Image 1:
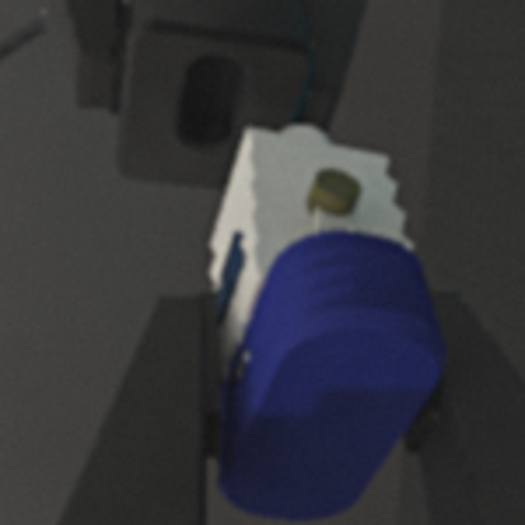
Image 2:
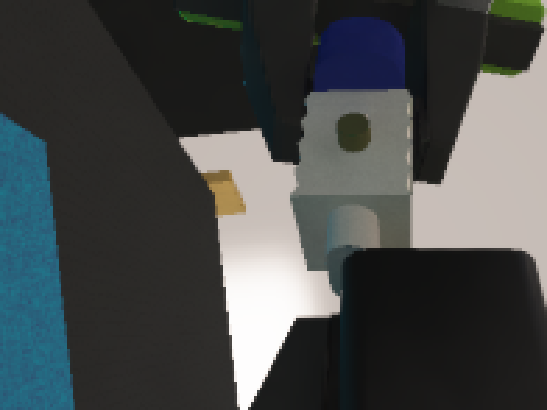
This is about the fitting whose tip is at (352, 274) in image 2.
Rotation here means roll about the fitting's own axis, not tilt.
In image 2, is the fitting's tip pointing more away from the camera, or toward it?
Toward

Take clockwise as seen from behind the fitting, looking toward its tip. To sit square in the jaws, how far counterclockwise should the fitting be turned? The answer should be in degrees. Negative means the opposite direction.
14
